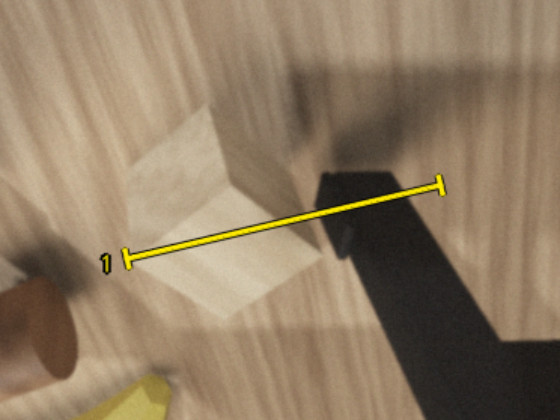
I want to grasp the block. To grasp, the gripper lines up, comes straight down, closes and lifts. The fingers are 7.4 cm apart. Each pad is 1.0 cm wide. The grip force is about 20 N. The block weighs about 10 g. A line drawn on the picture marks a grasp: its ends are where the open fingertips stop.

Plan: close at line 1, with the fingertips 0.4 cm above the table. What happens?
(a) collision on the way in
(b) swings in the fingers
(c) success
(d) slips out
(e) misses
d
